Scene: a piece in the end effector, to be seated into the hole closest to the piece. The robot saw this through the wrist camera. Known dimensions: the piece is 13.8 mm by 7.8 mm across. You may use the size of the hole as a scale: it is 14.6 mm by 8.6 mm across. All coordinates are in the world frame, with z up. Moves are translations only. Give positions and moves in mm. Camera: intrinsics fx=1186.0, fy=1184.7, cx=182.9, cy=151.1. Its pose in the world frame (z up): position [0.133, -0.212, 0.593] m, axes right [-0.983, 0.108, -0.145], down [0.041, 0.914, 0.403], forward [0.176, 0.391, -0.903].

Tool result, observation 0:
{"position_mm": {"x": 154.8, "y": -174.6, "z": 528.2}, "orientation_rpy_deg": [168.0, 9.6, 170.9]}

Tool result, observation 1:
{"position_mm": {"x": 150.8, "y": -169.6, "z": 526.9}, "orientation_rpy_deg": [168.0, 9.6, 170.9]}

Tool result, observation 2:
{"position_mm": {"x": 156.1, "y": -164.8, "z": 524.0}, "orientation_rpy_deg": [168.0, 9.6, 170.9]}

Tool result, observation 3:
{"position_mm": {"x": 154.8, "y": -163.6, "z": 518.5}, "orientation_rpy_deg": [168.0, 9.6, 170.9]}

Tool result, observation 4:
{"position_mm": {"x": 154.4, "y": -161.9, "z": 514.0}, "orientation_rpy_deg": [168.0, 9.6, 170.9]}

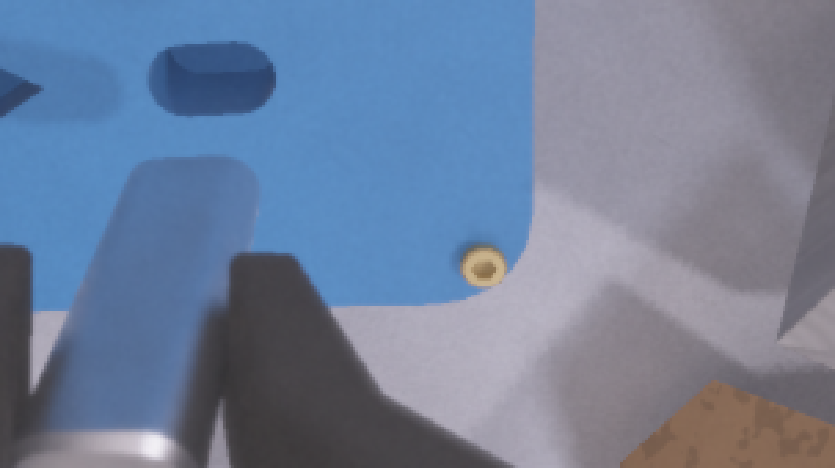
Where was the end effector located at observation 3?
{"x": 154.8, "y": -163.6, "z": 518.5}

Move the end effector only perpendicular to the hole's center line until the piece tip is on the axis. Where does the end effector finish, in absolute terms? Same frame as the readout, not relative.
{"x": 154.2, "y": -167.2, "z": 514.0}
